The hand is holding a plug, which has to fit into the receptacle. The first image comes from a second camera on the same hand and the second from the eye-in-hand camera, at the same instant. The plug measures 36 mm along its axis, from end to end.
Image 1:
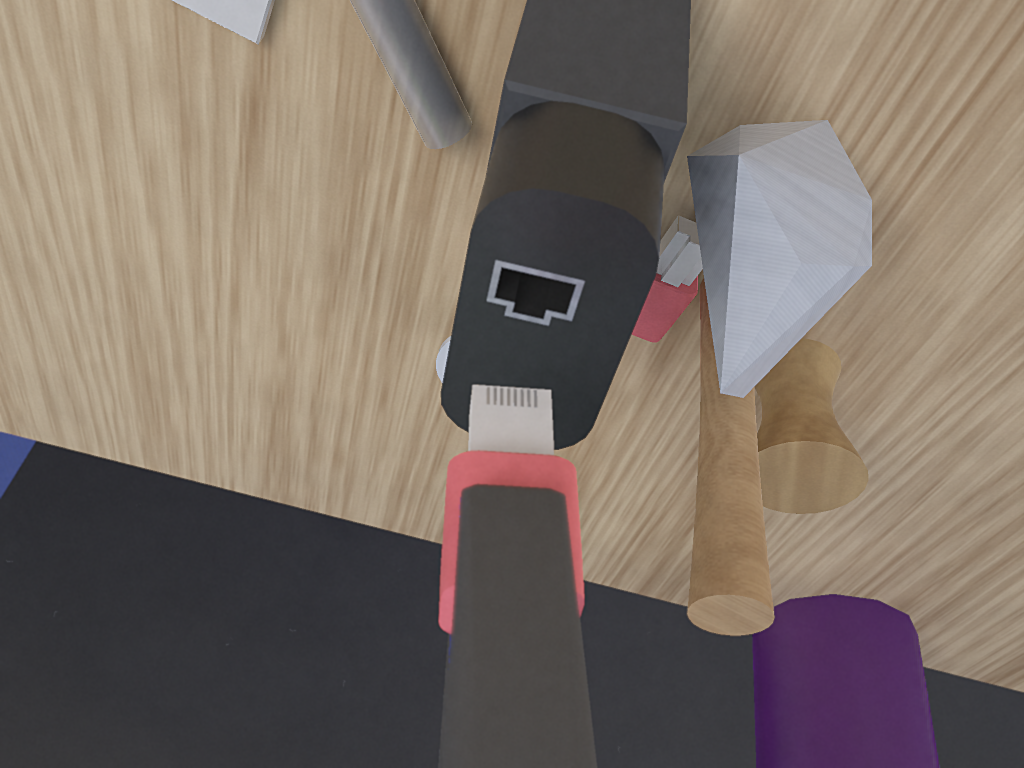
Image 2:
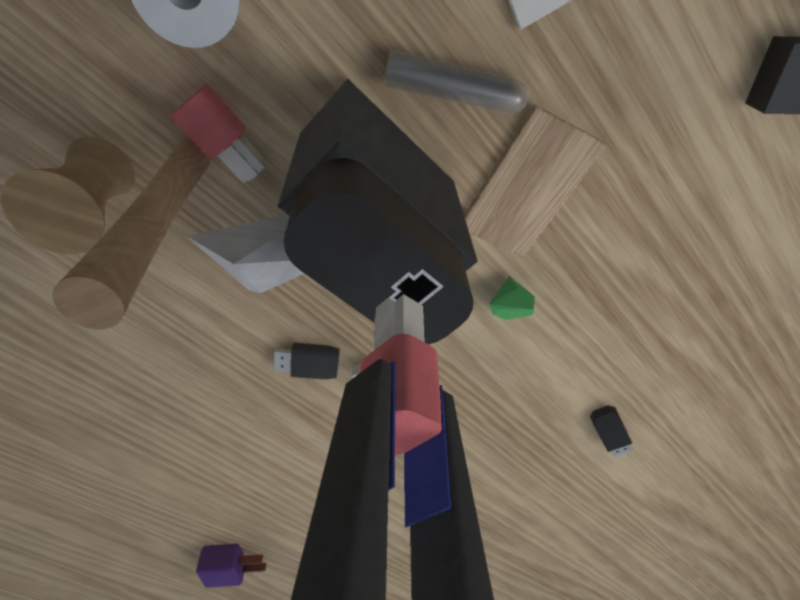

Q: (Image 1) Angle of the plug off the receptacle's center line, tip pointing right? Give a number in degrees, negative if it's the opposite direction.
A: -8

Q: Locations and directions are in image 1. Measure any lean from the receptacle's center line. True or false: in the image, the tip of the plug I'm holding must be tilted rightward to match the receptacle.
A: True

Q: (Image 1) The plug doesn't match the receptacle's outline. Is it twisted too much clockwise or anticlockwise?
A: anticlockwise

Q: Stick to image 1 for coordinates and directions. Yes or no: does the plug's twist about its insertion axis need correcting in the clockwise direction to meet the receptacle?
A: Yes

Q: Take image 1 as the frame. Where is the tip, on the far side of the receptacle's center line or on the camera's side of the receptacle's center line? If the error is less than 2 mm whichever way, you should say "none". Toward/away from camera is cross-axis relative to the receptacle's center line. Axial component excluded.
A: far side

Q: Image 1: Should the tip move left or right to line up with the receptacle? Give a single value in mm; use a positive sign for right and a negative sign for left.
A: 0.6

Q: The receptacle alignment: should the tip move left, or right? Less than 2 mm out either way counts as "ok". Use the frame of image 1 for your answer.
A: ok

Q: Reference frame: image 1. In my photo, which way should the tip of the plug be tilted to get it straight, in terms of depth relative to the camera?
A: Toward the camera

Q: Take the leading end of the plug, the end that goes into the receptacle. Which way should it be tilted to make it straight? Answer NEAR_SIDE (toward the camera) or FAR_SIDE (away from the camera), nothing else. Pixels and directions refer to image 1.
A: NEAR_SIDE
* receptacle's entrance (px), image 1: (534, 291)
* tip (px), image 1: (509, 401)
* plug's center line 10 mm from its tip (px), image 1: (509, 452)
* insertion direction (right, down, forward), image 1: [0.15, -0.75, 0.65]
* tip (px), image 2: (398, 311)
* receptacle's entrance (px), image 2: (415, 292)
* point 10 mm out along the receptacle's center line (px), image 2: (418, 313)
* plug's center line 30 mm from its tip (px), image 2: (398, 411)
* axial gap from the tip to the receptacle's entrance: 16.0 mm
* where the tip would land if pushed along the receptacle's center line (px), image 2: (396, 276)
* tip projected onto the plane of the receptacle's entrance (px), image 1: (524, 326)

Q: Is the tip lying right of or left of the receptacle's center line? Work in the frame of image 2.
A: left

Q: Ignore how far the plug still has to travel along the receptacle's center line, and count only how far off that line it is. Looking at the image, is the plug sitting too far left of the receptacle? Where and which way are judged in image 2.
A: Yes

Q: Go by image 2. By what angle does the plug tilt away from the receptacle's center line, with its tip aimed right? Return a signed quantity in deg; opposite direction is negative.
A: 3

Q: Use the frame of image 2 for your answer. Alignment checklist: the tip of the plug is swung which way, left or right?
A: right
